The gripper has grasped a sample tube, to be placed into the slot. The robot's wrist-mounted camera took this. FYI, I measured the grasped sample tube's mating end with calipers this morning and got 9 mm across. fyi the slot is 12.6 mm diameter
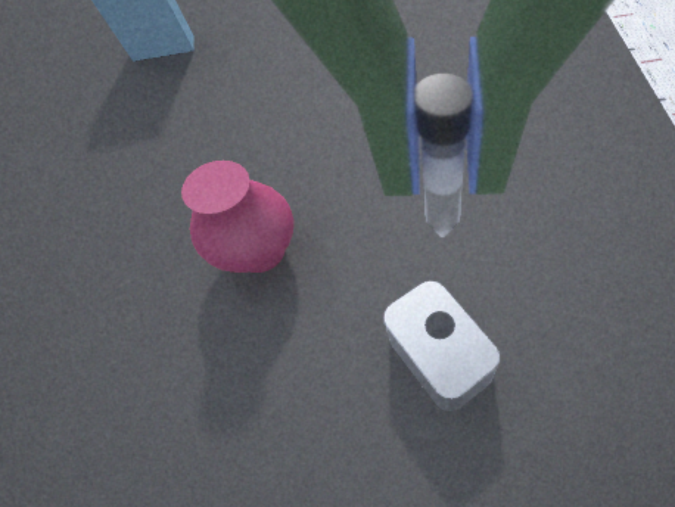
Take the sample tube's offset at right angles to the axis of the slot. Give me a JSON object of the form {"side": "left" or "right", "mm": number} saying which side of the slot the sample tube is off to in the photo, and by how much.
{"side": "right", "mm": 1}

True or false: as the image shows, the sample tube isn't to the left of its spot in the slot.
True

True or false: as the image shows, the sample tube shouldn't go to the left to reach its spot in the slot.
False
